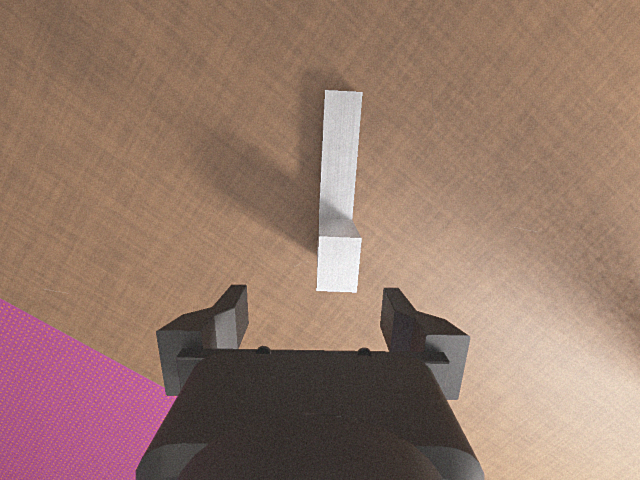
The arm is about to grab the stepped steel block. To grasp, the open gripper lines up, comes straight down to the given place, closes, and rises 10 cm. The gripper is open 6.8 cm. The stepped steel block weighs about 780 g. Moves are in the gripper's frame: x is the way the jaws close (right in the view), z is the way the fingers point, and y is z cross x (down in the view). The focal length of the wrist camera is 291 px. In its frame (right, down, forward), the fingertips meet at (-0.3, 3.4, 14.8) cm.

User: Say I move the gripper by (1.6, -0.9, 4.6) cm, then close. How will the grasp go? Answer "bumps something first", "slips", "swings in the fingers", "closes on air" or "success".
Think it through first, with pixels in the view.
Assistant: Open fingertips: (288, 257) and (392, 259)
Their height above the table: 6.3 cm
Way in: clear.
The fingers overlap it by 0.4 cm from their tips.
Width at the pads: 2.6 cm
Once gripped, the pads press on it head-on.
Weight: about 780 g
Center of mass: (336, 217), 1.9 cm horizontally from the middle of where it's gripped
The pads can hold that.
Answer: success

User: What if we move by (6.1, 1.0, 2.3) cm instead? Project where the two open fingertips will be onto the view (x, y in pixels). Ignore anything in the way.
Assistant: (360, 302) and (473, 304)

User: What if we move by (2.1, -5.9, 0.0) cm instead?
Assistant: (288, 189) and (438, 192)
